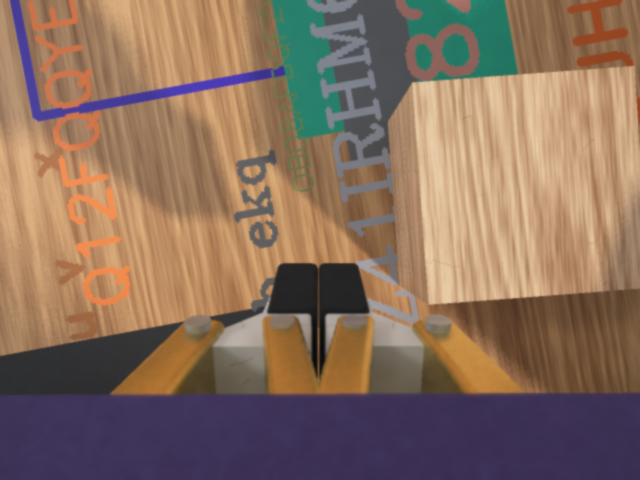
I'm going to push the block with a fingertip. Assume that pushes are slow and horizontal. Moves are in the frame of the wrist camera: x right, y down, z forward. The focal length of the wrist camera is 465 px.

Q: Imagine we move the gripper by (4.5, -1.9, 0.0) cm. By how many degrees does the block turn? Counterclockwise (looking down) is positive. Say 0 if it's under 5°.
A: 7

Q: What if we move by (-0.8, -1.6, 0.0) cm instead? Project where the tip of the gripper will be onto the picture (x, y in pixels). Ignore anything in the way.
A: (288, 244)

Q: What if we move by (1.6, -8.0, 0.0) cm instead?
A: (377, 2)
